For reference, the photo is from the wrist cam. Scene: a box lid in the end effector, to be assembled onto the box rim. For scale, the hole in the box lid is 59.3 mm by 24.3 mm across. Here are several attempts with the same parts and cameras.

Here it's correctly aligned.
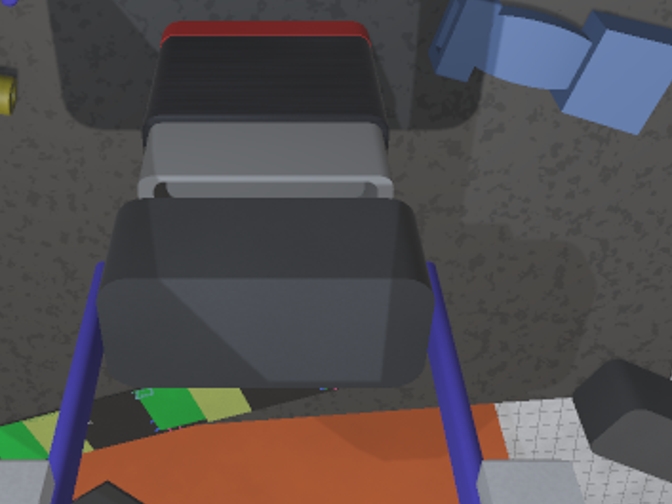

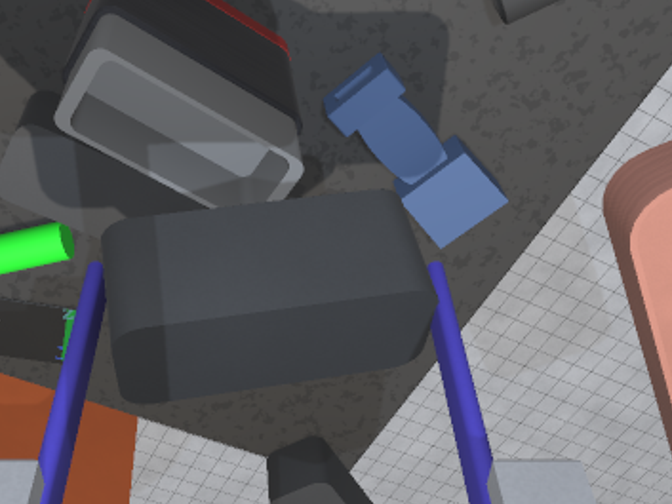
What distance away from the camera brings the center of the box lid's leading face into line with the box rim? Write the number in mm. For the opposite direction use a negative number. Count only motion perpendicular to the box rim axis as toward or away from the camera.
-10
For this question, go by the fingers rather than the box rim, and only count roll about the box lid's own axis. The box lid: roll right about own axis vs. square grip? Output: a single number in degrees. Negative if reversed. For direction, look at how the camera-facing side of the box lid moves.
2
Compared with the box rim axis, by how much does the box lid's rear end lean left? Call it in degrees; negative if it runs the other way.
-9
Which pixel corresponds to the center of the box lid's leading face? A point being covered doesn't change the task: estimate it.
[253, 246]
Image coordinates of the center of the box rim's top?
[182, 145]
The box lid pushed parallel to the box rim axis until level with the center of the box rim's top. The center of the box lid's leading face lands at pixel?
[249, 182]

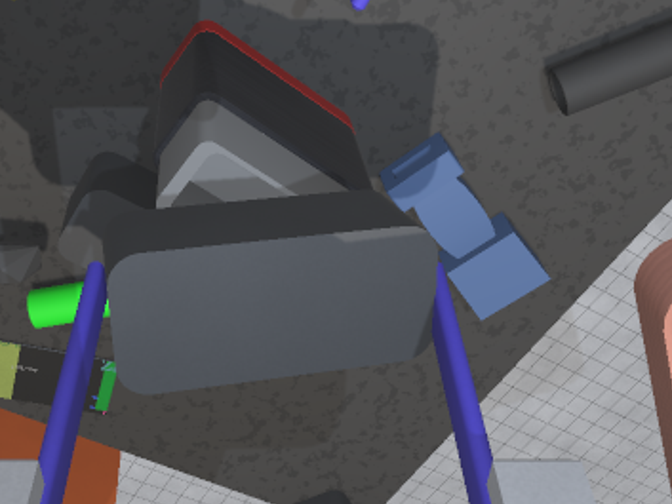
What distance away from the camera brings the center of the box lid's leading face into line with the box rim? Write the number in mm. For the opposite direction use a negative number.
5
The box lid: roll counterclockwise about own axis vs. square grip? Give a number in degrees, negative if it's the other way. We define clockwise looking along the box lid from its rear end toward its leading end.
2
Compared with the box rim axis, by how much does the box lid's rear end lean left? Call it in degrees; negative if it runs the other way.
-10
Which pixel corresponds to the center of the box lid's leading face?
[252, 262]
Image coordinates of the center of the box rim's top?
[276, 233]
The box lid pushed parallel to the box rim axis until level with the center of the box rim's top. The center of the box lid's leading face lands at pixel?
[248, 217]

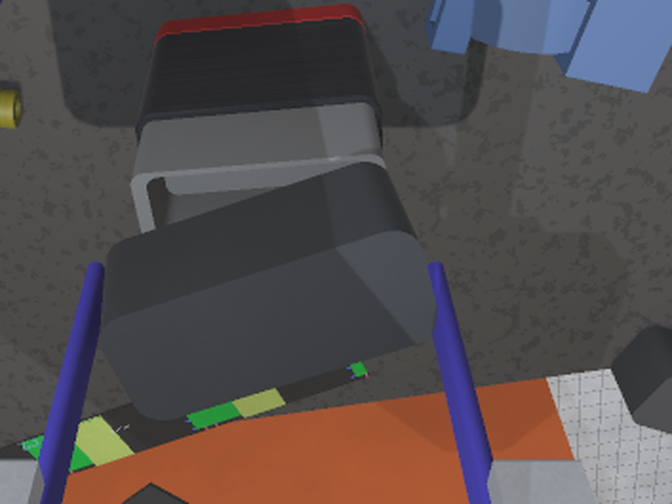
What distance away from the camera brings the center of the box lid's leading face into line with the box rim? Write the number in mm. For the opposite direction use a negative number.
-3
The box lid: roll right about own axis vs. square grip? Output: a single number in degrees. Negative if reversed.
-18
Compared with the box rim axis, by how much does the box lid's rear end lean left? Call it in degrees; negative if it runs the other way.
-6
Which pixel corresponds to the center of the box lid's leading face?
[258, 254]
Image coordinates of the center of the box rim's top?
[260, 205]
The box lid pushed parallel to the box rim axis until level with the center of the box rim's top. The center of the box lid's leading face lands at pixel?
[259, 214]

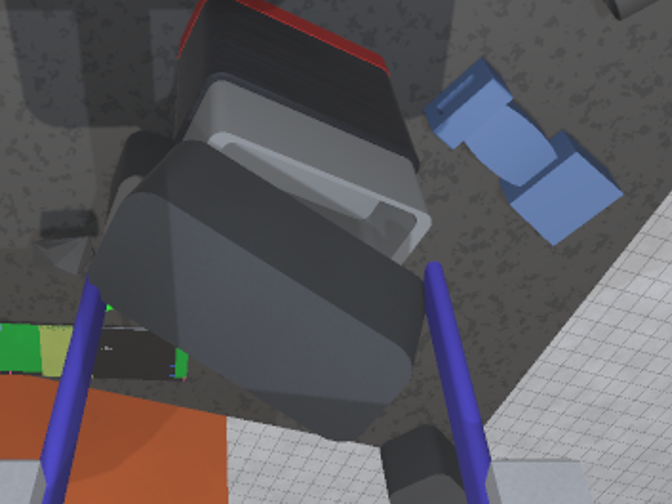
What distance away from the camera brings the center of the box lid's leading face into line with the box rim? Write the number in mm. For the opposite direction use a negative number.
0
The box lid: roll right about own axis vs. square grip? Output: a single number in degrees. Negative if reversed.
28
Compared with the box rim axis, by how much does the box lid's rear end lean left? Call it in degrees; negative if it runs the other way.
17
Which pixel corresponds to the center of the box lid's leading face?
[280, 257]
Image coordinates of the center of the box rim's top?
[307, 212]
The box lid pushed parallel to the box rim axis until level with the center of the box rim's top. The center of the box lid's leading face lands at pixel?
[276, 216]

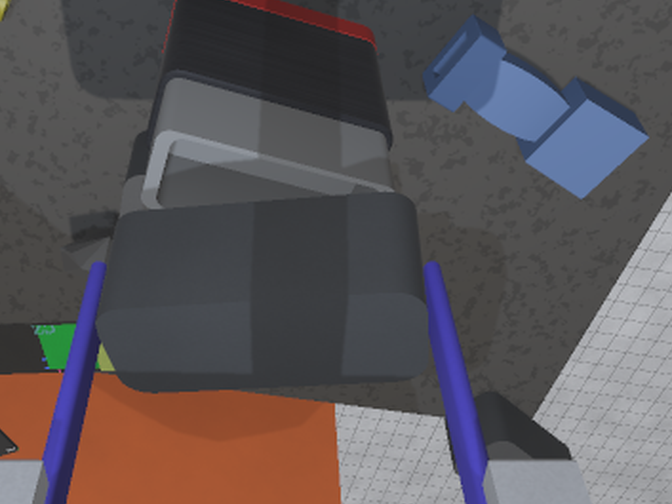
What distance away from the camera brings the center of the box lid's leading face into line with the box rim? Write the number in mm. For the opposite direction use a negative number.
1
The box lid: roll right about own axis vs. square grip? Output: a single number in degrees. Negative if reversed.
-8
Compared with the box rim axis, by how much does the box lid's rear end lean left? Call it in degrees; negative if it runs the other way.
2
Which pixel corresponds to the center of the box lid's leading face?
[268, 247]
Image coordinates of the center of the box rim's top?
[268, 198]
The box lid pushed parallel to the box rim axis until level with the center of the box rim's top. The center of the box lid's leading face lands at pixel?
[269, 196]

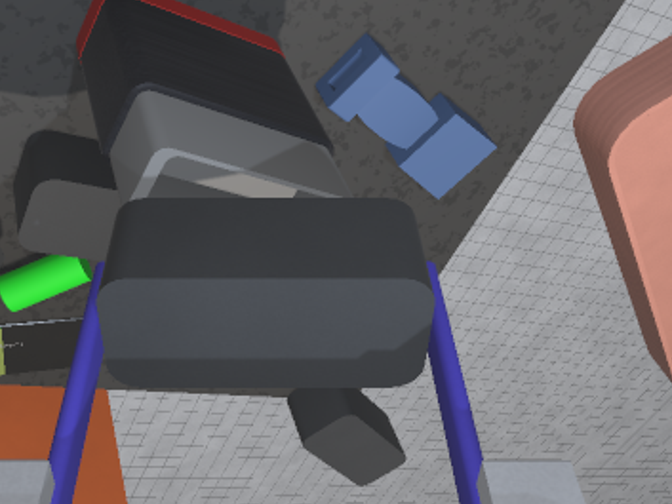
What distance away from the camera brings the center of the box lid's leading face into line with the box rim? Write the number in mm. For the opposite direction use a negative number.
8
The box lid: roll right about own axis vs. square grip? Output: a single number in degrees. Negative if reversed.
0
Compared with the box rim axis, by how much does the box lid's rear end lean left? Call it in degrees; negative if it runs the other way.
13
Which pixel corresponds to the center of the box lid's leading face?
[265, 252]
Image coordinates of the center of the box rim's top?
[246, 211]
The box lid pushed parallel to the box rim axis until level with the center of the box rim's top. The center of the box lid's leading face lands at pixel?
[239, 187]

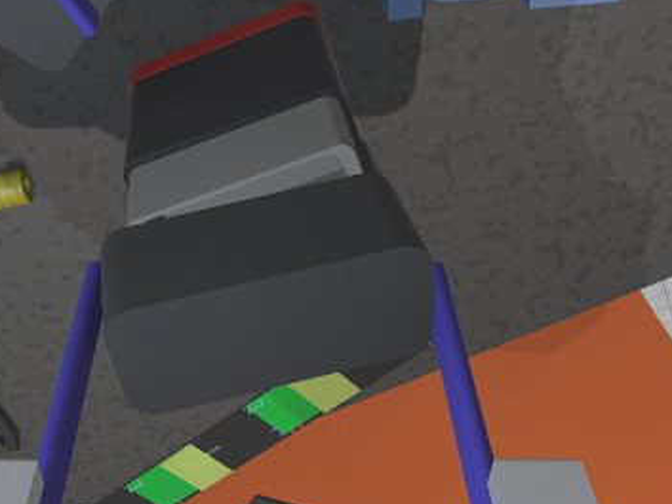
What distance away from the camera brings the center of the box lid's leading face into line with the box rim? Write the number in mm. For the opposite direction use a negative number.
5
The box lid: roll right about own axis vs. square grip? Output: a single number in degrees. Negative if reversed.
-9
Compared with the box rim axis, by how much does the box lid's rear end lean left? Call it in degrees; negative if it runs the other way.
-6
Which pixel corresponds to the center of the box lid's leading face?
[254, 253]
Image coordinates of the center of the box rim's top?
[250, 220]
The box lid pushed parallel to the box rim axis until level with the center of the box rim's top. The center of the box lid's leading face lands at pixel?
[248, 203]
